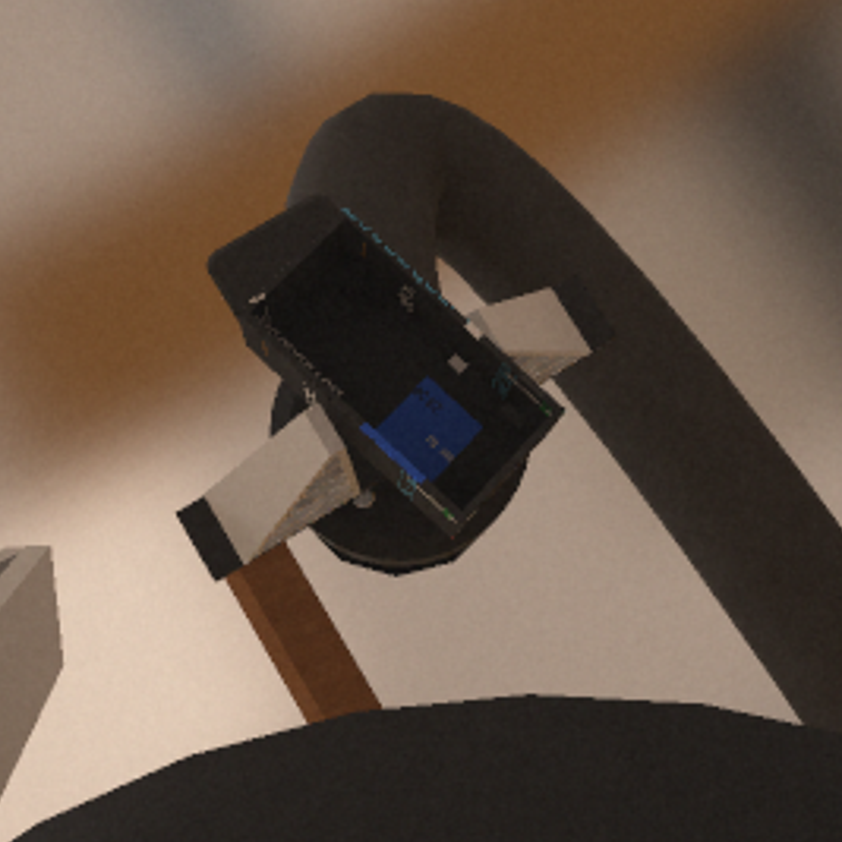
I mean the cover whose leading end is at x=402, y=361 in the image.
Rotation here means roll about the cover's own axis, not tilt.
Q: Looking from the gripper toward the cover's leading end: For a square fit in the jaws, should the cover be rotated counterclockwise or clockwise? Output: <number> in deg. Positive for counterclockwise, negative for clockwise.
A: 16
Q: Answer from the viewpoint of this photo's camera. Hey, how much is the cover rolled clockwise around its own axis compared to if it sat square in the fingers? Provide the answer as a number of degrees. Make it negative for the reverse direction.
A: -16
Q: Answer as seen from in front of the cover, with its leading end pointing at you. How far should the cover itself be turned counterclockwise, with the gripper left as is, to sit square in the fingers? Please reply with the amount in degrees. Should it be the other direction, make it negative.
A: -16
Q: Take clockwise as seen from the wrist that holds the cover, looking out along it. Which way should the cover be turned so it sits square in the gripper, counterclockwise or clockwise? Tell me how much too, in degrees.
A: Counterclockwise, 16°
